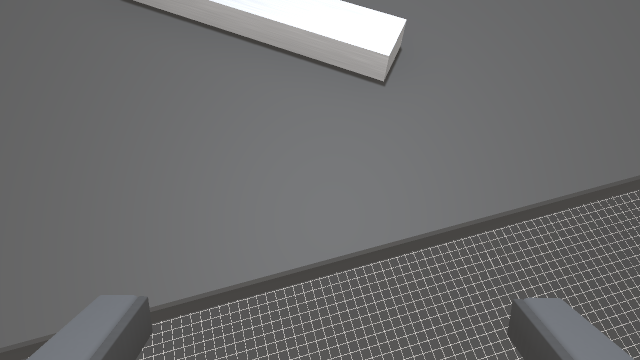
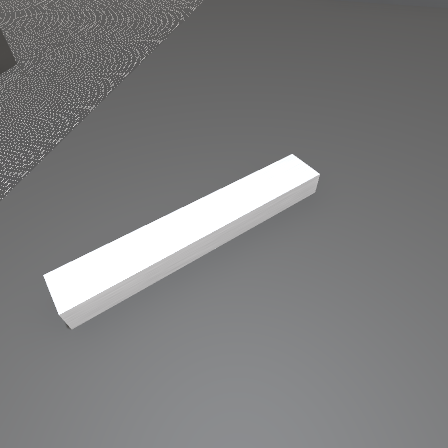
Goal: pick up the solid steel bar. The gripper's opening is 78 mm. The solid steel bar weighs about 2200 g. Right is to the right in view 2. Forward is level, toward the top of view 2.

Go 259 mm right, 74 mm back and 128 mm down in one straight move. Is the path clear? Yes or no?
No
